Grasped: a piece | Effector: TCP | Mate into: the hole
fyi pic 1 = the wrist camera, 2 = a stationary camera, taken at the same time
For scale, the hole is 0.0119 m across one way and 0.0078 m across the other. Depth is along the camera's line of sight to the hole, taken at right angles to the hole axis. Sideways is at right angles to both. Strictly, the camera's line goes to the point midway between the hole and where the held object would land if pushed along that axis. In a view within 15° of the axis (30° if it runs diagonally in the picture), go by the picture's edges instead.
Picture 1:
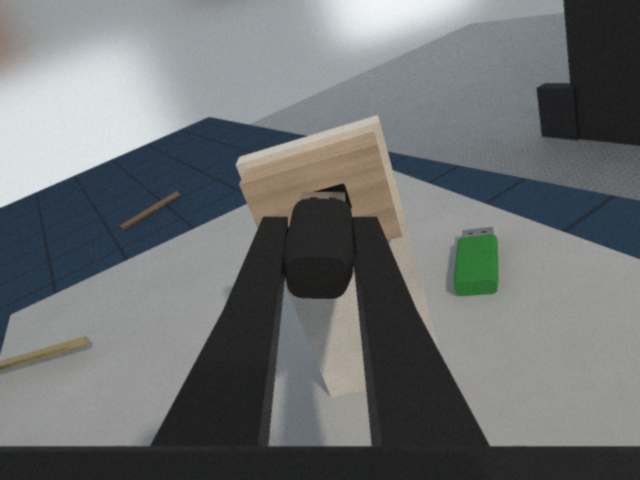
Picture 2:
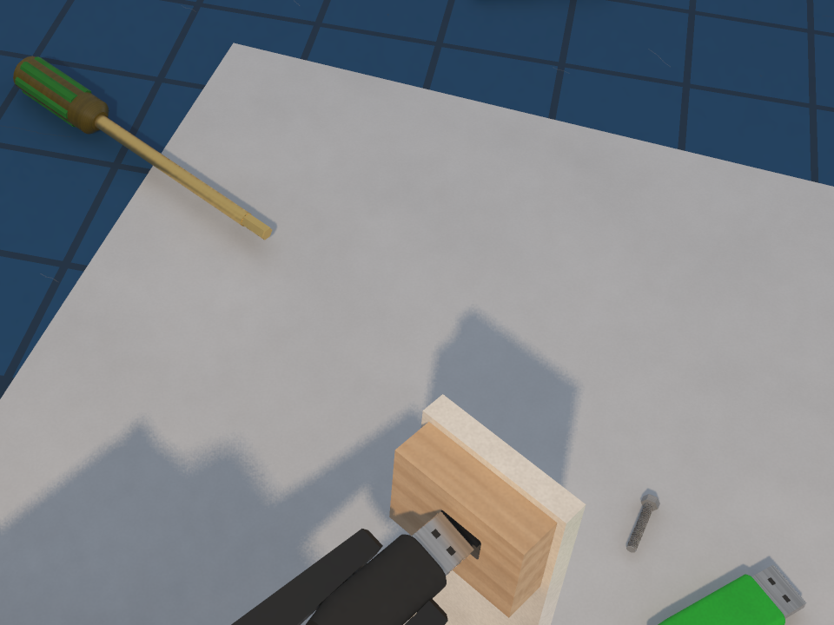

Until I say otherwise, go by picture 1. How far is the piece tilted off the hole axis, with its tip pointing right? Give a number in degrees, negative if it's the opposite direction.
+1.3
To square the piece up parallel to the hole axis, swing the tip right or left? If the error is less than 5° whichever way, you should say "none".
none
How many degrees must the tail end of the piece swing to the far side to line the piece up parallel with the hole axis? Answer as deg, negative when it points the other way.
+2.2
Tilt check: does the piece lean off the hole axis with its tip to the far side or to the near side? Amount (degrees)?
2.2° to the far side
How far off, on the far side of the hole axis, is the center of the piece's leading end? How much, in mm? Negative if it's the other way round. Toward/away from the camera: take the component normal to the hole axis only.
+0.1
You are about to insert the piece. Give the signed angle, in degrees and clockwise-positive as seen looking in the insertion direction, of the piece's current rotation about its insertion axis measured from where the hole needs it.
+17.4°
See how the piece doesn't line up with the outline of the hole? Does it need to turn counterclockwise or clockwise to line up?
counterclockwise
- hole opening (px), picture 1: (327, 202)
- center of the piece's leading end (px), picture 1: (323, 204)
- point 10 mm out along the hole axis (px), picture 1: (326, 218)
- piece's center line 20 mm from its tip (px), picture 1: (320, 237)
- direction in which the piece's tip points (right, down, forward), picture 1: [0.04, -0.44, 0.90]
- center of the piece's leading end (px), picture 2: (452, 535)
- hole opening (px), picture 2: (459, 534)
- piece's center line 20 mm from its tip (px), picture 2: (389, 590)
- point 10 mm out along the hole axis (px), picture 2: (428, 563)
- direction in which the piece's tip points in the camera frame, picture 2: [0.68, -0.49, 0.54]
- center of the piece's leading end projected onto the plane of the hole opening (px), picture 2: (456, 531)
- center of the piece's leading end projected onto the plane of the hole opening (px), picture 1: (323, 202)
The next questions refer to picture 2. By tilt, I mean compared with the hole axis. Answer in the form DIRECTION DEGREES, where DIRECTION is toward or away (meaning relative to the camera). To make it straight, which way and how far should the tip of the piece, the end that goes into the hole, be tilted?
toward 2.2
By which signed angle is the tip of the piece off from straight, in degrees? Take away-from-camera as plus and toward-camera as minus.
+2.2°
